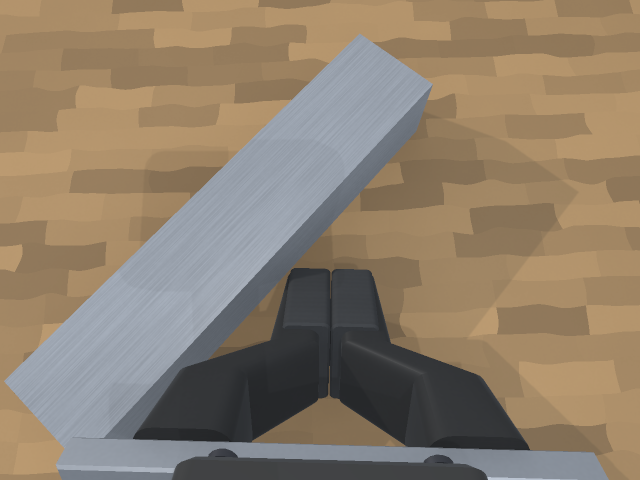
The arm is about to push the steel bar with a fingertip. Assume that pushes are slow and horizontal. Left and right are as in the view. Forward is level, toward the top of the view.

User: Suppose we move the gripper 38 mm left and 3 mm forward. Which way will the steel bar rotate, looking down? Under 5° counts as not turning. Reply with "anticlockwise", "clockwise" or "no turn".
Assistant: clockwise

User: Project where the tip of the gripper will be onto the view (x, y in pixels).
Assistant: (193, 293)
